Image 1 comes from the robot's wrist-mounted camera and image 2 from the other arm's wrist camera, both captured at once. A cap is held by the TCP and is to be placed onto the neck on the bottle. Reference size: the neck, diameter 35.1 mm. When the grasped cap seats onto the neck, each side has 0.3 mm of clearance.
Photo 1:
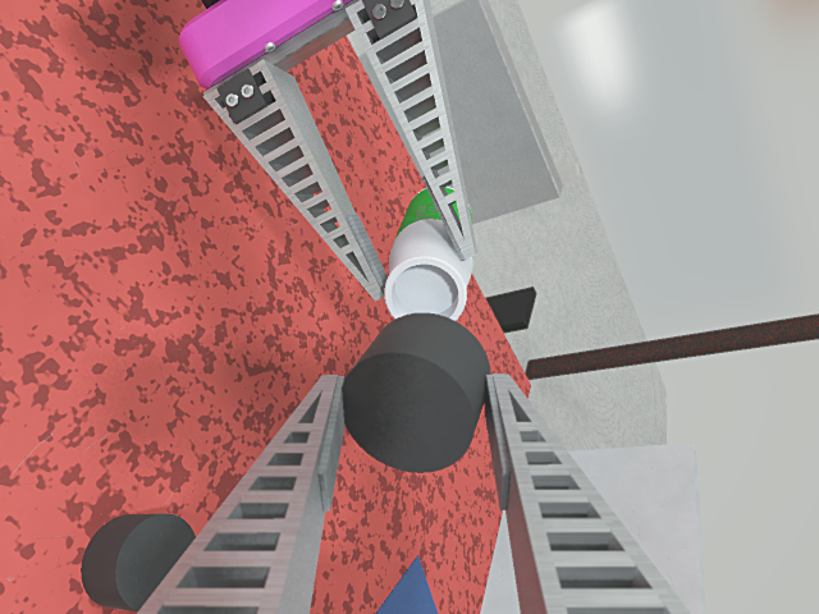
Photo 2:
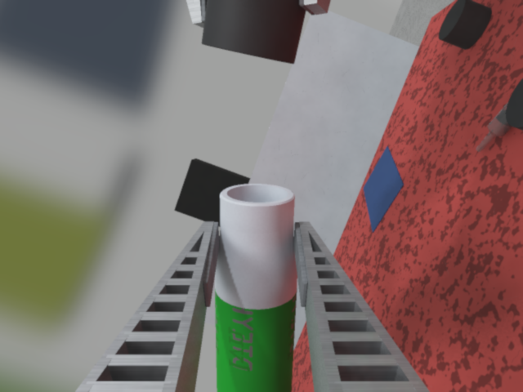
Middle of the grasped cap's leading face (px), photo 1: (429, 368)
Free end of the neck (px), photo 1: (425, 296)
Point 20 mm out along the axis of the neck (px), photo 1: (421, 315)
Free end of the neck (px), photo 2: (257, 193)
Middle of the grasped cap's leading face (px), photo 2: (248, 54)
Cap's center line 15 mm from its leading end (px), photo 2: (255, 16)
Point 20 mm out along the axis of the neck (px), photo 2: (258, 150)
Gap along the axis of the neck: 61.2 mm
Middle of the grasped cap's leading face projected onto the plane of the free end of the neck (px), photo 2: (247, 191)
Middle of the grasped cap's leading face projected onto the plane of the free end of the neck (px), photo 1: (438, 297)
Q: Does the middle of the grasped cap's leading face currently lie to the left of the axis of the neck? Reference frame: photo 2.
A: Yes
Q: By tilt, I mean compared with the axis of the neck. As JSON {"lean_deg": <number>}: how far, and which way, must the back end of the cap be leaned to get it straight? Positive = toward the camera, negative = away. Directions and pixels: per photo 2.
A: {"lean_deg": -5}
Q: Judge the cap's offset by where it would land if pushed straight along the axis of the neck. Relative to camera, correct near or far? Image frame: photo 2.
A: Near
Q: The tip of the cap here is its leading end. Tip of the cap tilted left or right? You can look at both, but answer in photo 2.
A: Left
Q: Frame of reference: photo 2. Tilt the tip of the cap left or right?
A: Right
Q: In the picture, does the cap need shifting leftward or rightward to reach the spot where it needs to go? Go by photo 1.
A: It needs shifting leftward.
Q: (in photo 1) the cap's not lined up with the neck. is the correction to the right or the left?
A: to the left
